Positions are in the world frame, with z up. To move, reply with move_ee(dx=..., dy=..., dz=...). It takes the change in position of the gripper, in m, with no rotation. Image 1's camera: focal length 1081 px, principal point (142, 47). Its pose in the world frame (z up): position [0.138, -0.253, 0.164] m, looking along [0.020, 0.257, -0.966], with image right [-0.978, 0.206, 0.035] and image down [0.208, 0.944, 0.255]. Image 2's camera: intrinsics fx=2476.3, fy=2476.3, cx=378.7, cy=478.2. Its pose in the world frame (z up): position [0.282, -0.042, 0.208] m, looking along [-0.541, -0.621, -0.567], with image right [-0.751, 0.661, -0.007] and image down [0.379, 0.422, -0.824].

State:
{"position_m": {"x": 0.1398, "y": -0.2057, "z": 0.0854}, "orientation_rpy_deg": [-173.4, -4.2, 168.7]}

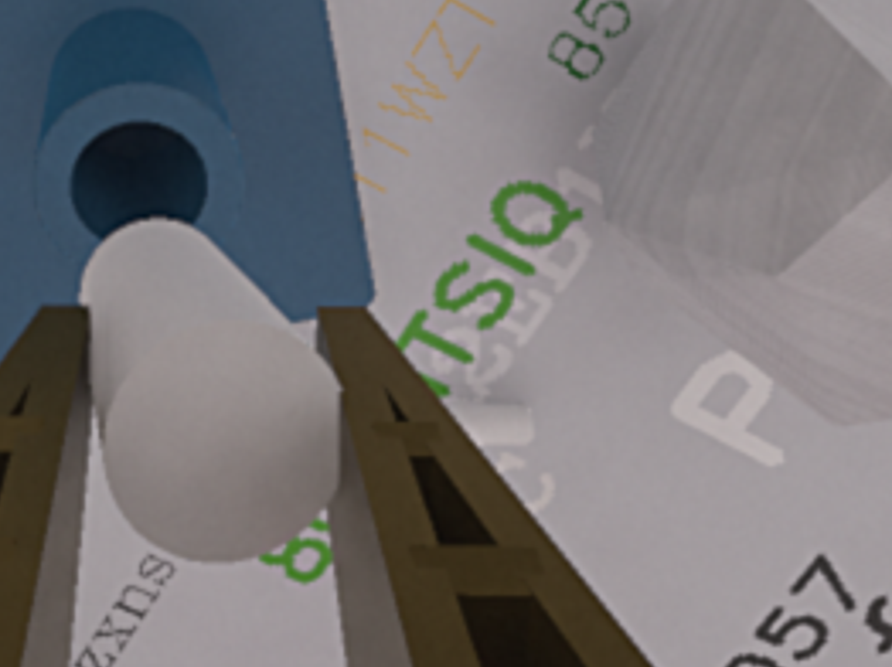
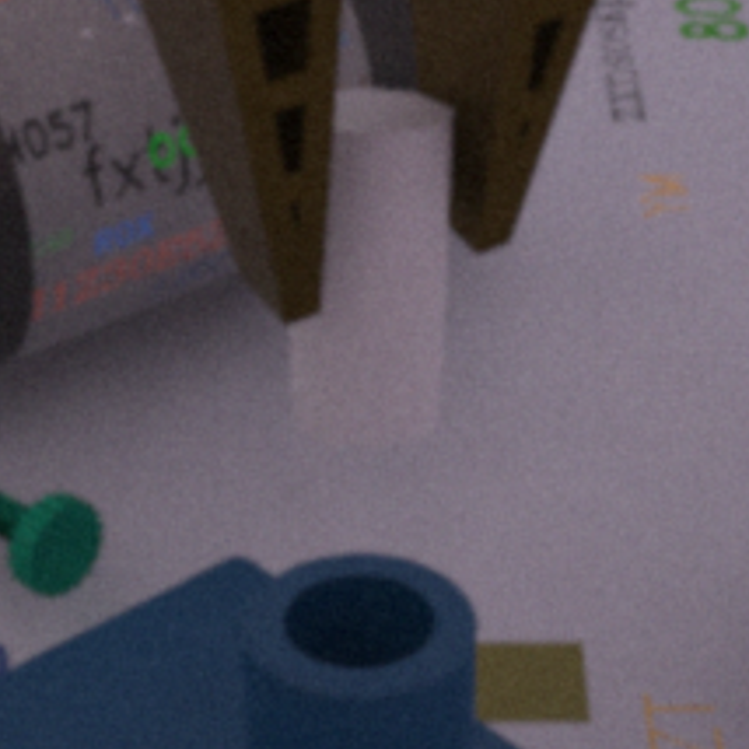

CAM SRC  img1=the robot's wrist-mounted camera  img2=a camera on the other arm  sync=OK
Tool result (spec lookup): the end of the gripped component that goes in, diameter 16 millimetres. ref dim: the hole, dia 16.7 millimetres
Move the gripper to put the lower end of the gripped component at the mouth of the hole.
move_ee(dx=0.0007, dy=-0.0008, dz=-0.0260)
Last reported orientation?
[-173.4, -4.2, 168.7]
